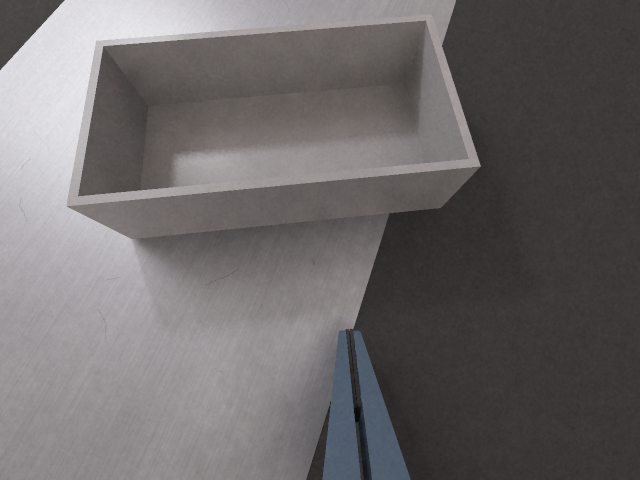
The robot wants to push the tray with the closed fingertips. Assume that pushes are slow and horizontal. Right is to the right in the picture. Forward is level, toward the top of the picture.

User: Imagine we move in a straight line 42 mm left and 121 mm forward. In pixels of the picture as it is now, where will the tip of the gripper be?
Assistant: (269, 116)

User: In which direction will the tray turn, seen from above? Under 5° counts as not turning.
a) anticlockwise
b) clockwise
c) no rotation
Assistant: c

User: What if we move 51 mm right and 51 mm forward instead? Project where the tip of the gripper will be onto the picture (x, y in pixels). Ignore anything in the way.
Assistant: (446, 231)
